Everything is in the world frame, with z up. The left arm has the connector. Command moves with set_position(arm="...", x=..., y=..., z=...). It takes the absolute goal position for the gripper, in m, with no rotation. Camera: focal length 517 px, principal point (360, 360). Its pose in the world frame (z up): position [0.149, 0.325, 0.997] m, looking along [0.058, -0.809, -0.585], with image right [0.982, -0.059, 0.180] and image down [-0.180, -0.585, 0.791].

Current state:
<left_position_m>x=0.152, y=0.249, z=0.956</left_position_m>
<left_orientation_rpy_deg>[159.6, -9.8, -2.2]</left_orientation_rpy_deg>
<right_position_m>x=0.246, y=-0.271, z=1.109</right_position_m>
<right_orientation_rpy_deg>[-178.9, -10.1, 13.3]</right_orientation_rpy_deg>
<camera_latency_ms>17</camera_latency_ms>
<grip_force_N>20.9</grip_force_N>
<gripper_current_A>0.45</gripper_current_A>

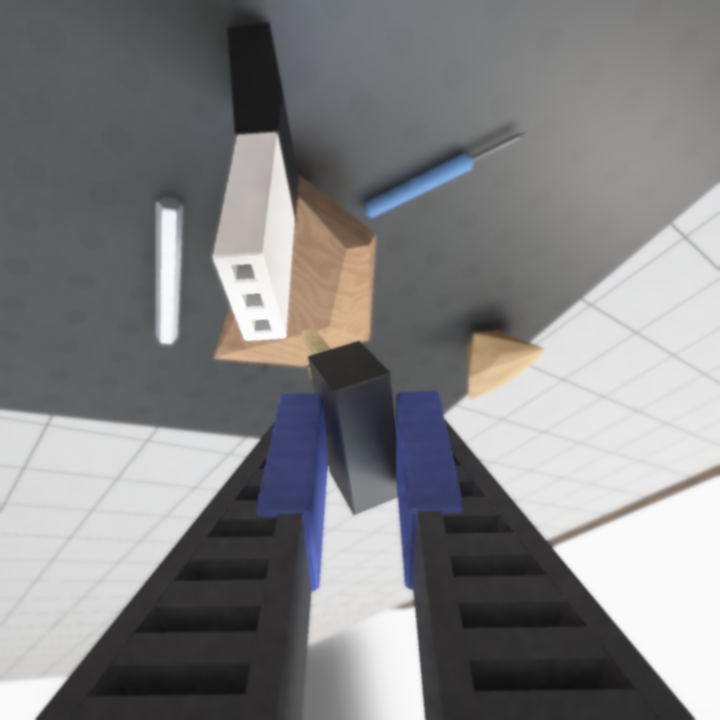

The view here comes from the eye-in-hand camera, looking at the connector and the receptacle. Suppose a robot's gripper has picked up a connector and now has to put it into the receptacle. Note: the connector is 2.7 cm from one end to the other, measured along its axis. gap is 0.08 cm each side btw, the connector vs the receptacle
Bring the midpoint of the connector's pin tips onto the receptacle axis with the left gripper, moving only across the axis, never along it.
set_position(arm="left", x=0.140, y=0.255, z=0.954)
